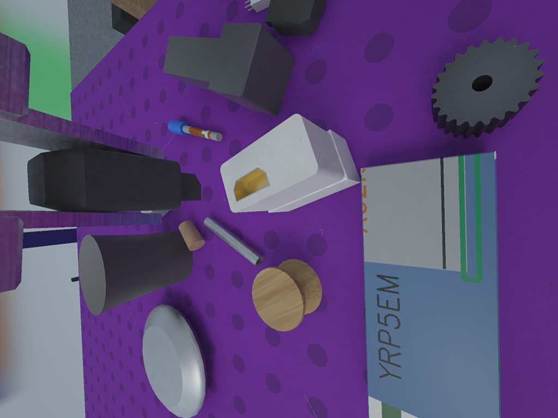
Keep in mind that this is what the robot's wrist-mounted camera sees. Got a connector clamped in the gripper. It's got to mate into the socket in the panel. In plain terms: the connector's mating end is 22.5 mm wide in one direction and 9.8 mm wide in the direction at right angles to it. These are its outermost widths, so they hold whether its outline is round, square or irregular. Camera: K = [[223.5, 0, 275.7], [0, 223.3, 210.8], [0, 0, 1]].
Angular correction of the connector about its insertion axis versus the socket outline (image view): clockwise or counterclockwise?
counterclockwise
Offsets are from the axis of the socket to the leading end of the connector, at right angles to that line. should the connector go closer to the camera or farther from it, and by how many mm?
closer to the camera, 2.2 mm
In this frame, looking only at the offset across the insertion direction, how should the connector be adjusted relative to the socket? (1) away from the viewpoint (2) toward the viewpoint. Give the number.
2
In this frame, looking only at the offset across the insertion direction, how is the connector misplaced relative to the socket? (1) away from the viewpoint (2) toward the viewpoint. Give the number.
1
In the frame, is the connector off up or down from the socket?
down
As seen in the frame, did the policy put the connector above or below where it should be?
Below
